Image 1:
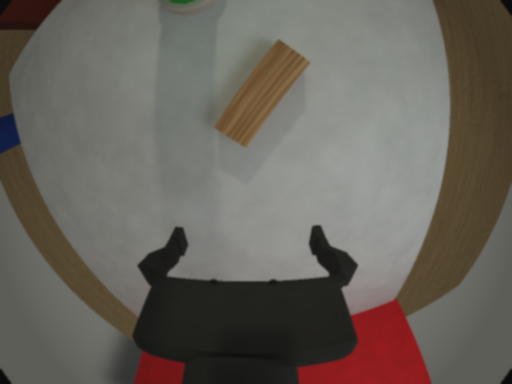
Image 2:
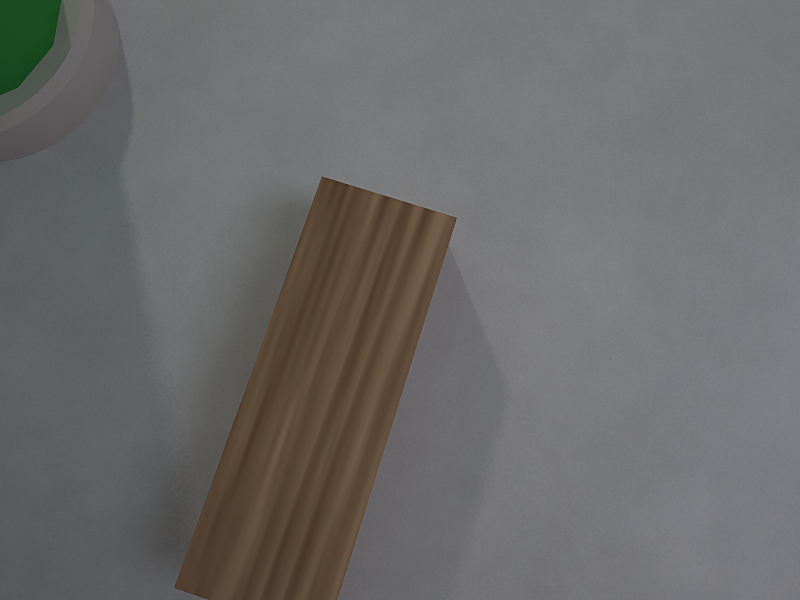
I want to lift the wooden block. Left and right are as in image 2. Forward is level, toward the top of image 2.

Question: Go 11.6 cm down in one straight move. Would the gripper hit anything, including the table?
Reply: No
